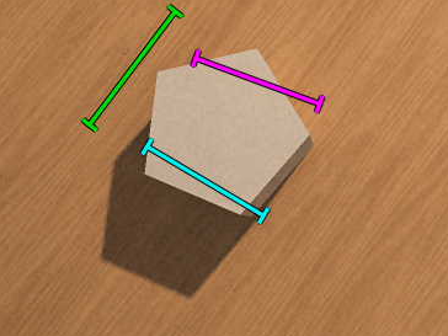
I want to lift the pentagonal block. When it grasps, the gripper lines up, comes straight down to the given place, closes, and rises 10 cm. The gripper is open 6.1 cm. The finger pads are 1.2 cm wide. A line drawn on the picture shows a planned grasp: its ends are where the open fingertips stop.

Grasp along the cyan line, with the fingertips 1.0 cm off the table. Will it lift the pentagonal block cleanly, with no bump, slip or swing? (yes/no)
yes
